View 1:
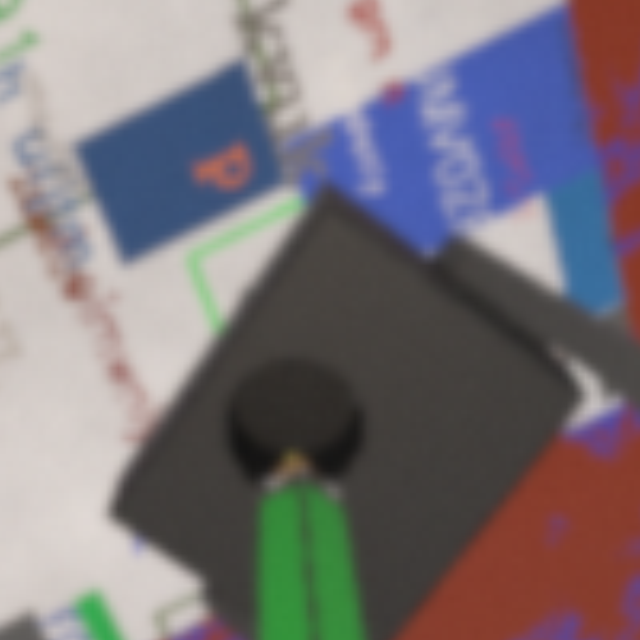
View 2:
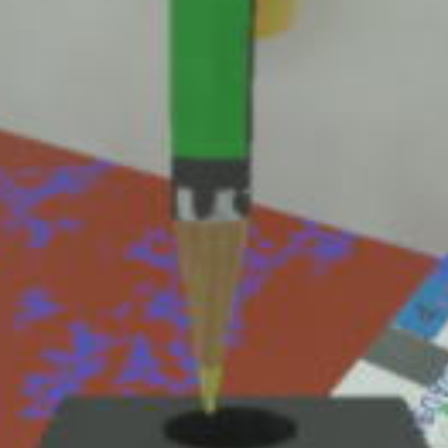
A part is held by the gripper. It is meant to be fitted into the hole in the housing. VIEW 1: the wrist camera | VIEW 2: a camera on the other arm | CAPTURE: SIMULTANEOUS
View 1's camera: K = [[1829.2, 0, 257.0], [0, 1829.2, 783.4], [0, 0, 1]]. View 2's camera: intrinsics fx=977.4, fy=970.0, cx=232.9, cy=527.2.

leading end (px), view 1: (294, 459)
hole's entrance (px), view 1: (294, 429)
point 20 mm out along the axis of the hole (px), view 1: (293, 472)
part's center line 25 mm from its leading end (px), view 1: (298, 515)
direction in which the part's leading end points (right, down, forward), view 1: [0.00, -0.41, 0.91]
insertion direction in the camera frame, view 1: [0.02, -0.42, 0.91]
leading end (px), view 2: (209, 410)
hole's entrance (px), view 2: (229, 426)
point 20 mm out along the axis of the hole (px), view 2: (228, 262)
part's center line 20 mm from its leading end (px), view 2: (210, 242)
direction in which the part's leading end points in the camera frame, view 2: [-0.02, 0.89, 0.45]
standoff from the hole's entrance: 2.7 mm
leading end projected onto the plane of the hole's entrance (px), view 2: (209, 431)
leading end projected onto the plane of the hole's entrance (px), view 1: (294, 453)
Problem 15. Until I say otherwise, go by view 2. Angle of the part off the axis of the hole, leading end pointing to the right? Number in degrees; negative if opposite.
-1
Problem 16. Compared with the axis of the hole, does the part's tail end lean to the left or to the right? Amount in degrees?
1 deg right
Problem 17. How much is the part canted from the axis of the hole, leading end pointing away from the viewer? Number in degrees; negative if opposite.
+1
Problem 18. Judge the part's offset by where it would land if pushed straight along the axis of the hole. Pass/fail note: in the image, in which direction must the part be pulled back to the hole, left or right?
Right
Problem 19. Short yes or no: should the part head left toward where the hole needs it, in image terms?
No
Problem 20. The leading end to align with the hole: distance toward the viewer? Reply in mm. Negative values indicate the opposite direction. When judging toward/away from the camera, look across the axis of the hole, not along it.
-1.7
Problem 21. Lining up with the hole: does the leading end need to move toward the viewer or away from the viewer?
away
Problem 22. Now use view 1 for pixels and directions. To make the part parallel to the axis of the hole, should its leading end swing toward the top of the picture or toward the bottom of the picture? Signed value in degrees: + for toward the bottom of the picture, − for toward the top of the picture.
0
